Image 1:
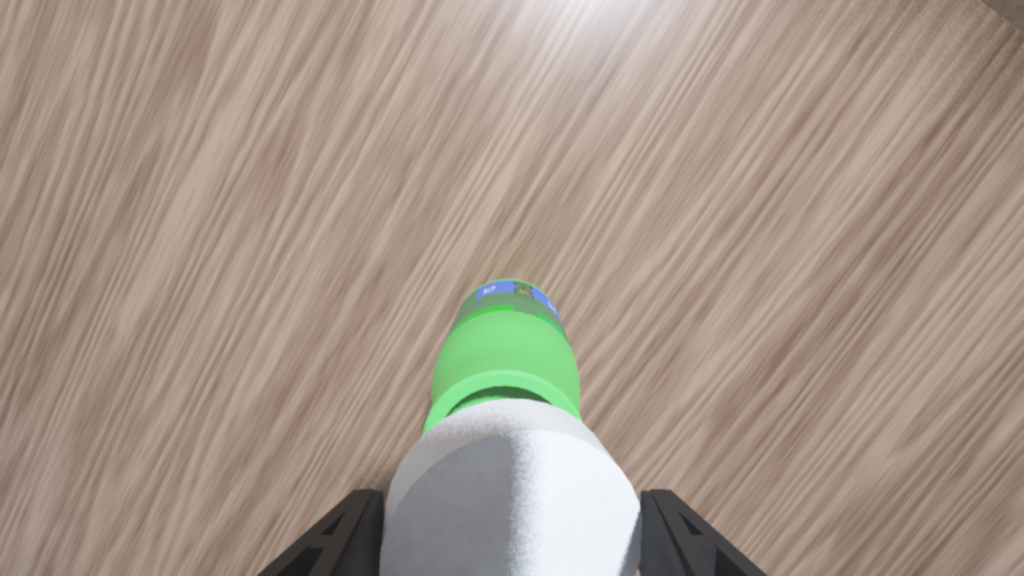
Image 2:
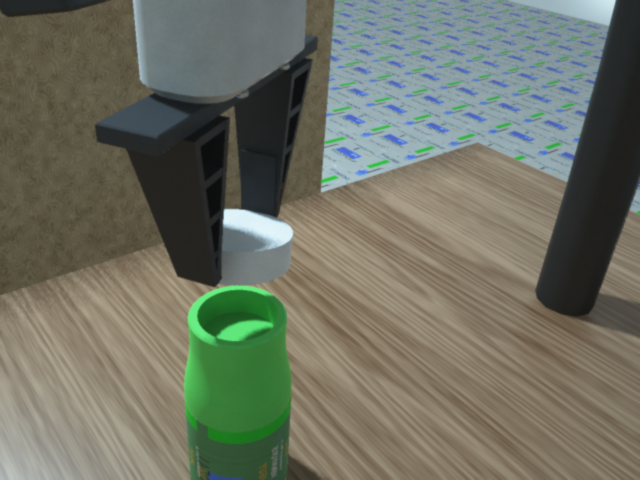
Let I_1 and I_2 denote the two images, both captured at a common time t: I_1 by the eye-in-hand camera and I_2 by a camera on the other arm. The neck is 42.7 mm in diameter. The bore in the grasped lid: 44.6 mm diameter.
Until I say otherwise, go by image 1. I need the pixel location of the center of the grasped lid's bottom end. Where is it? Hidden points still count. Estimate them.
[504, 508]
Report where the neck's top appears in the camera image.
[504, 449]
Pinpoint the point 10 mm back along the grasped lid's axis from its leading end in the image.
[513, 540]
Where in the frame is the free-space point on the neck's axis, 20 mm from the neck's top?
[502, 496]
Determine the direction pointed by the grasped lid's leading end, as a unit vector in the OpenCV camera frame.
[-0.18, -0.17, 0.97]
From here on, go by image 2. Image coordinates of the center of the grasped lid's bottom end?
[233, 260]
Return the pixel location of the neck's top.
[238, 313]
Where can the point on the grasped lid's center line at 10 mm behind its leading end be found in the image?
[234, 238]
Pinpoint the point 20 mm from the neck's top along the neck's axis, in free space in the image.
[237, 276]
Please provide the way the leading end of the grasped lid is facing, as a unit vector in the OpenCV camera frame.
[-0.10, 0.92, 0.37]
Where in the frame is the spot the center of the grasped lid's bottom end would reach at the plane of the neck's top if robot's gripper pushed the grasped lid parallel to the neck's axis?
[233, 311]
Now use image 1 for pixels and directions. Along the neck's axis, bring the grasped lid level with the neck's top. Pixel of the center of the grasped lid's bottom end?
[506, 441]
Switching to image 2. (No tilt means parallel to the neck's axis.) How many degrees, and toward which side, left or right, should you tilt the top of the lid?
3 degrees, left
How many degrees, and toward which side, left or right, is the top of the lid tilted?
3 degrees, right
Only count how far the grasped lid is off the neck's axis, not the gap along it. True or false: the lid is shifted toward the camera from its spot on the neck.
False
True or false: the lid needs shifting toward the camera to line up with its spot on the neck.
True
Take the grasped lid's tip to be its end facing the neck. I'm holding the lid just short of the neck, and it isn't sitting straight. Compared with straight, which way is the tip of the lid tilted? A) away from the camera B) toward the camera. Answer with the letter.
B
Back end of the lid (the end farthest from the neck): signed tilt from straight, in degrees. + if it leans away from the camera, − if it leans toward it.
10°
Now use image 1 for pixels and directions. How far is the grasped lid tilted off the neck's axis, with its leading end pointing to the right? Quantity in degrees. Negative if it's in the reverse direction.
-10
